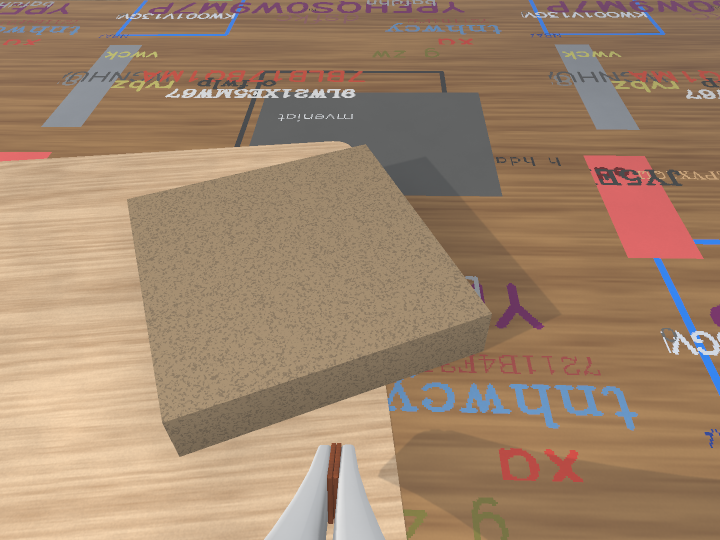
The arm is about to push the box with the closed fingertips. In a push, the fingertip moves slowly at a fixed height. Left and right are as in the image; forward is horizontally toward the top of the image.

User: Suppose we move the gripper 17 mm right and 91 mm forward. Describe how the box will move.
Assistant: It slides, and turns counterclockwise by about 30° (seen from above).
